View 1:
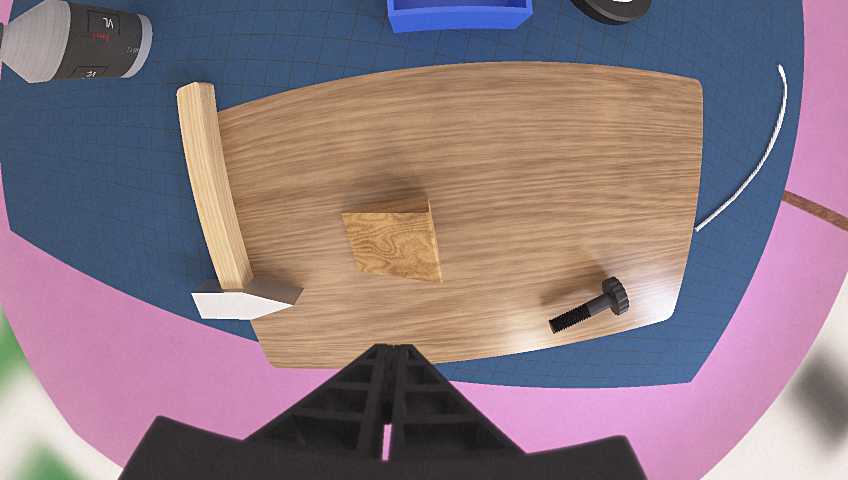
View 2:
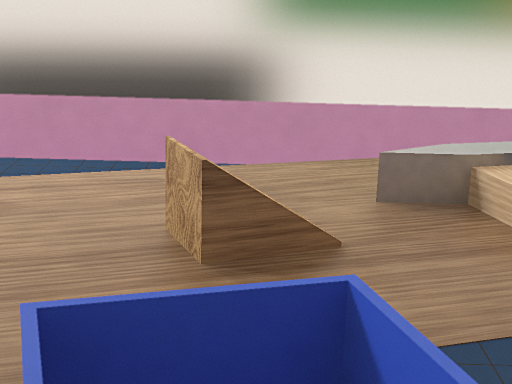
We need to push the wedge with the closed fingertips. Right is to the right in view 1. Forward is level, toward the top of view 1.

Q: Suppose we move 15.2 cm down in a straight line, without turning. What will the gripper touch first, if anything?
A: The wedge
